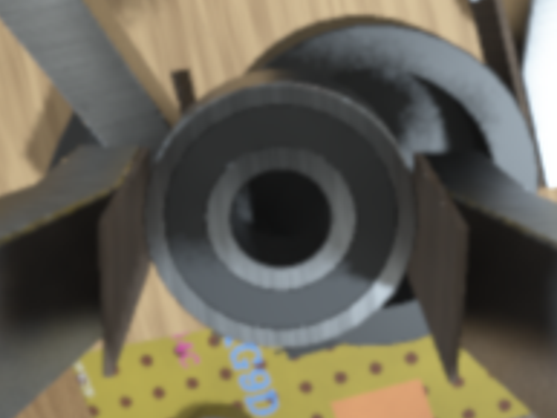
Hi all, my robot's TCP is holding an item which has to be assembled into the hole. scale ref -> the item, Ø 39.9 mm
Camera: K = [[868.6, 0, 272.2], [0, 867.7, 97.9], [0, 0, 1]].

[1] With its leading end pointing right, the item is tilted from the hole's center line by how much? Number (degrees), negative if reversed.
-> 0.0
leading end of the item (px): (279,191)
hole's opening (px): (372,191)
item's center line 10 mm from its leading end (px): (280,209)
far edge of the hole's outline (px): (397,306)
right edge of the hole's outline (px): (495,164)
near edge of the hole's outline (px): (346,70)
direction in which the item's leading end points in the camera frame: [0.00, -0.16, 0.99]
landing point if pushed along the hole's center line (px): (279,191)
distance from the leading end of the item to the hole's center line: 15.0 mm
